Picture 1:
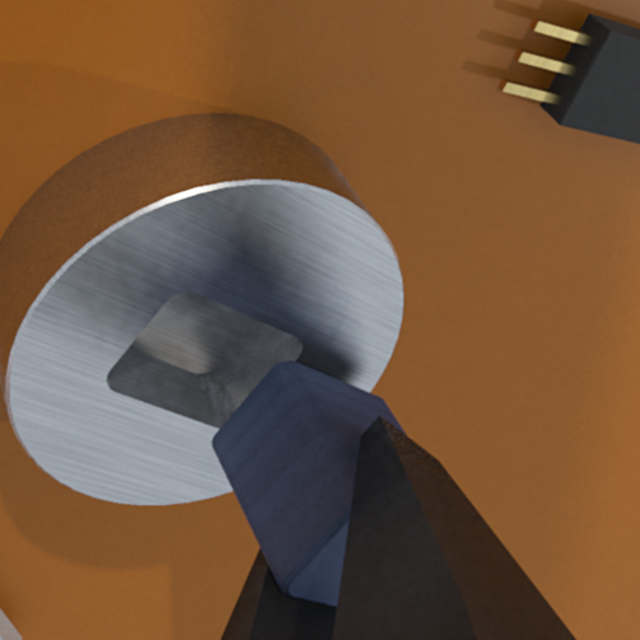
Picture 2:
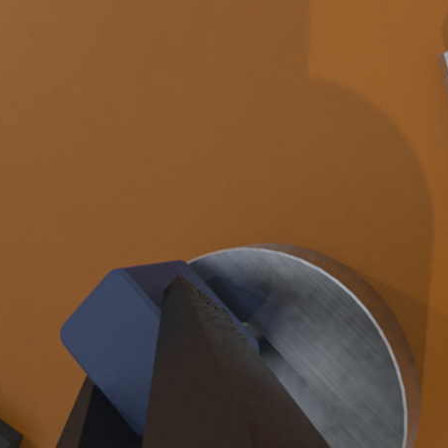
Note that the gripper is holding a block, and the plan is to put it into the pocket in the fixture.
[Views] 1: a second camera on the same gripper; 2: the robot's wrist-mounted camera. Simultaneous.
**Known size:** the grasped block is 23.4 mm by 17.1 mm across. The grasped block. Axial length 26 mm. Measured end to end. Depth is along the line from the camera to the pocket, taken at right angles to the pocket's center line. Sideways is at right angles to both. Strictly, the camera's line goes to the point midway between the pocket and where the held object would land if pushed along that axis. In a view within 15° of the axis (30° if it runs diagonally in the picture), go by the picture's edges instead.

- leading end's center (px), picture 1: (299,419)
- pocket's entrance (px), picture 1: (207,363)
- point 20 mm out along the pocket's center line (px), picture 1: (256,469)
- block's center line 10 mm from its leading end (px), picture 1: (327,470)
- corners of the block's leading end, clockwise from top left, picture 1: (280,358), (382,400), (316,475), (209,440)
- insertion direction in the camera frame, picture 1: [-0.39, -0.52, 0.76]
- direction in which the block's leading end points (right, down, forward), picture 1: [-0.42, -0.52, 0.74]
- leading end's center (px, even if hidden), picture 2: (192,332)
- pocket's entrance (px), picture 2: (258,399)
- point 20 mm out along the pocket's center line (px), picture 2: (223,424)
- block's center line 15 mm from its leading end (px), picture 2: (158,343)
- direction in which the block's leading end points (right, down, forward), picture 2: [0.42, 0.12, 0.90]
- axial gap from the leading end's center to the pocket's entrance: 3.9 mm
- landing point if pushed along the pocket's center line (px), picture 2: (200,329)
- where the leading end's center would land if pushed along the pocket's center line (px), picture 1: (289,401)
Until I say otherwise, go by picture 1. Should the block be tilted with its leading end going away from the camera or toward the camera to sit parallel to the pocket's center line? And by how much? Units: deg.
away, 1°
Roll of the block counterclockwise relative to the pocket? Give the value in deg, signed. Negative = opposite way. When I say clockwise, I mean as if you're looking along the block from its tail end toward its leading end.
-1
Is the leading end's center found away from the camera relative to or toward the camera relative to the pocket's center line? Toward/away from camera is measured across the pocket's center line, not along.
away
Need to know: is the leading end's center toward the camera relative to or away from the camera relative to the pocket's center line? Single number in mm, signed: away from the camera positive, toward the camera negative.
+14.4
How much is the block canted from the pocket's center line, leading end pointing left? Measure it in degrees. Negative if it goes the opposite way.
+2
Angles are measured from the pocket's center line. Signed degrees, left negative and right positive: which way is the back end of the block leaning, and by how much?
+2°
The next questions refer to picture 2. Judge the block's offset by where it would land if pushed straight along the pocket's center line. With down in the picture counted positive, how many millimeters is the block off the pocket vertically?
-15.9 mm
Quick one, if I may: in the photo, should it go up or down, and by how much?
Down, 15.9 mm
